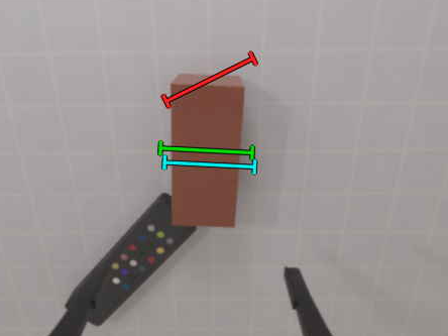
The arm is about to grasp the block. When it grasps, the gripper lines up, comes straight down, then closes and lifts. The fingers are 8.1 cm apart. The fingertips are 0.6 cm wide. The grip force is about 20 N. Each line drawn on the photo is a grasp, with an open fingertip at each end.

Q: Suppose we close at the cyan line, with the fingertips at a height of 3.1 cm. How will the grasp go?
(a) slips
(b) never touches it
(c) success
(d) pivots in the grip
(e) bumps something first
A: c
